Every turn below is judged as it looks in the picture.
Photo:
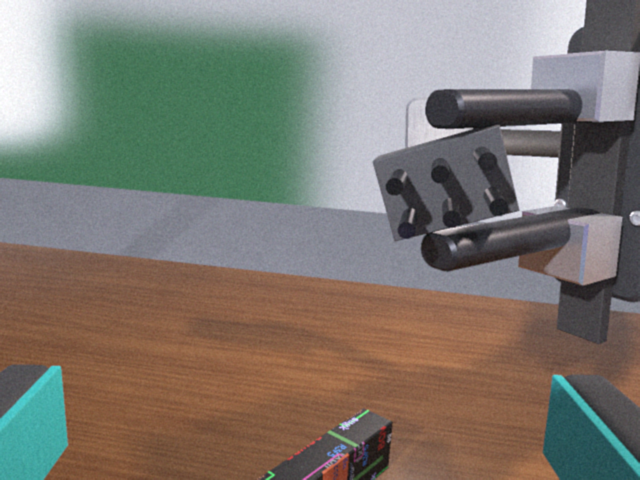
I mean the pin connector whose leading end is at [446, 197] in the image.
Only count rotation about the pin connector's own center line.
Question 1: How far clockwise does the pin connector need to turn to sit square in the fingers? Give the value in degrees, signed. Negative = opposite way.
16
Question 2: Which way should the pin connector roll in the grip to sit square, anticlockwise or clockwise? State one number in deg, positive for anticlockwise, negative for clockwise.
-16
